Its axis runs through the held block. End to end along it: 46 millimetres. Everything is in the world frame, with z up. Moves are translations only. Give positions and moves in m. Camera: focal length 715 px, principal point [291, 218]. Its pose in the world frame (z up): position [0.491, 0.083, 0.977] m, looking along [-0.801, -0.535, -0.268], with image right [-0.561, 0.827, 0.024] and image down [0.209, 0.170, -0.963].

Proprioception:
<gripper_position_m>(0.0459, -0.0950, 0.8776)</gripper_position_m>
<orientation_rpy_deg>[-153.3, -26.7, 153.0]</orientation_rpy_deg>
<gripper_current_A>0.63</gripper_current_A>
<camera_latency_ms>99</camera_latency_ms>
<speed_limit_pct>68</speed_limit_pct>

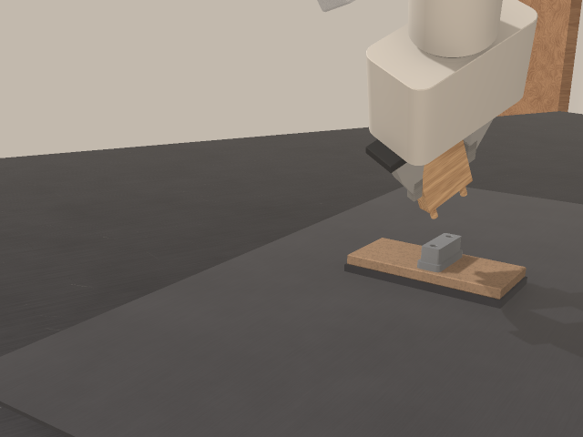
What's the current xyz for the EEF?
(0.0459, -0.0950, 0.8776)

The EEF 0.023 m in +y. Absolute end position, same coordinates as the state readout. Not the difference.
(0.0459, -0.0720, 0.8776)
